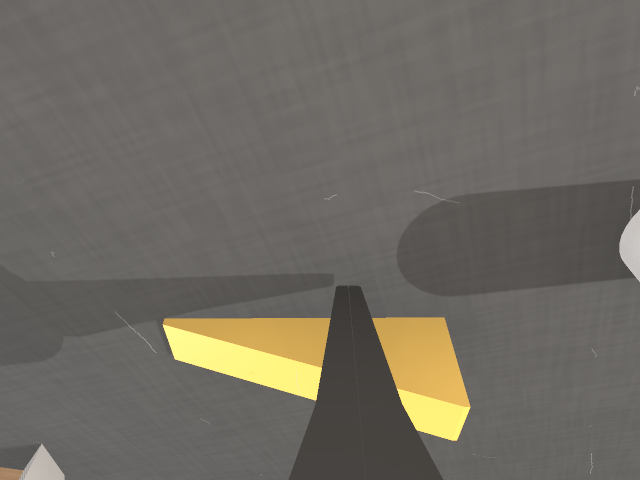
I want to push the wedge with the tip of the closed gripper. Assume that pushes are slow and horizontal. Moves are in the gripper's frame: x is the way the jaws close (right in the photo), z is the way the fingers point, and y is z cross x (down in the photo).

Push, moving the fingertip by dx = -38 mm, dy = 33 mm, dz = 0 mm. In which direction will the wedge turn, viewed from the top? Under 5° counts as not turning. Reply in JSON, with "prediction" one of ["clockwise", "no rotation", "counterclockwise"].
{"prediction": "counterclockwise"}

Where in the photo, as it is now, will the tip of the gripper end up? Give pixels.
(249, 348)

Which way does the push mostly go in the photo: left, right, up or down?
left

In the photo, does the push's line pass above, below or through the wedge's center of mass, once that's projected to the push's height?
Above it

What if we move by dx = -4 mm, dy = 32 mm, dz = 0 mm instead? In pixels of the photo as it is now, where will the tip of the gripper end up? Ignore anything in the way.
(335, 346)
